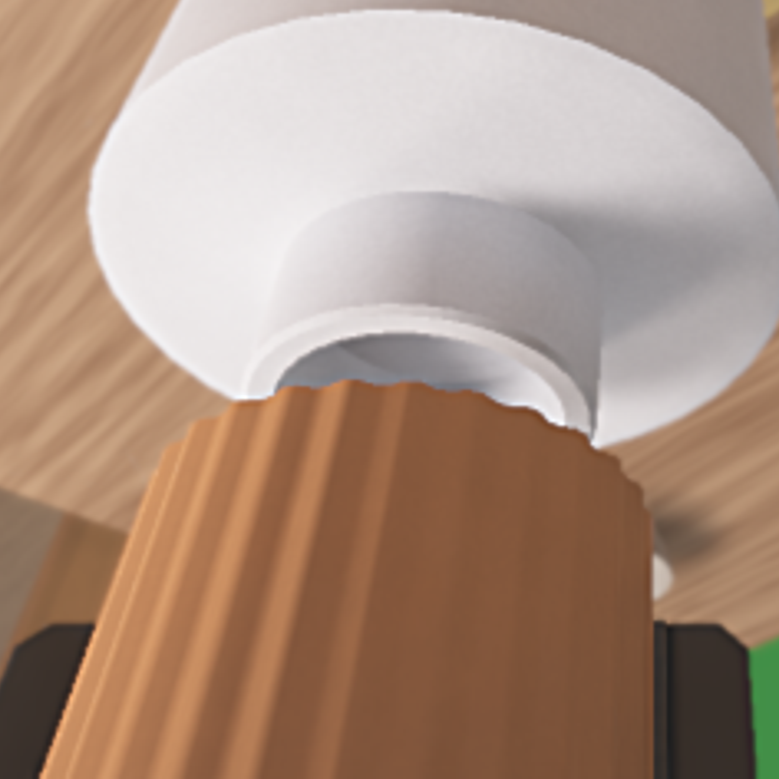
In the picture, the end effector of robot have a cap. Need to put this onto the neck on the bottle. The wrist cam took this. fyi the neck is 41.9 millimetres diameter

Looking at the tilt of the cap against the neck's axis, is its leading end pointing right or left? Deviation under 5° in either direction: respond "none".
none
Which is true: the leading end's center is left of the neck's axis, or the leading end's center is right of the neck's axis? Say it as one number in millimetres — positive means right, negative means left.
0.5
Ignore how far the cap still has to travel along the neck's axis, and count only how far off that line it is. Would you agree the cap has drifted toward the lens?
Yes
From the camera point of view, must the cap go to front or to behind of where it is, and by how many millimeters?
To behind, 17.8 mm
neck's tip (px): (420, 419)
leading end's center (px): (405, 525)
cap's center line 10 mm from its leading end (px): (386, 638)
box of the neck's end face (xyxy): [247, 316, 589, 506]
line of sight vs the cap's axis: 63°
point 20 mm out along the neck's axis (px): (387, 595)
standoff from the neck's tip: 21.3 mm
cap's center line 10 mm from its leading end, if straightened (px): (385, 638)
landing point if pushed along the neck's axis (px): (441, 331)
